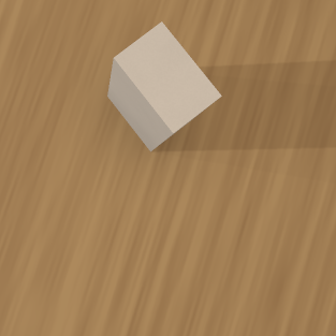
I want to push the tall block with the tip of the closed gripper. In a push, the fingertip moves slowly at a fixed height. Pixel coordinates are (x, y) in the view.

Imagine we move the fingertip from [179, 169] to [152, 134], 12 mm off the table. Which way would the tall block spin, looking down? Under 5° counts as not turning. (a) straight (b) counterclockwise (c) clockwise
c
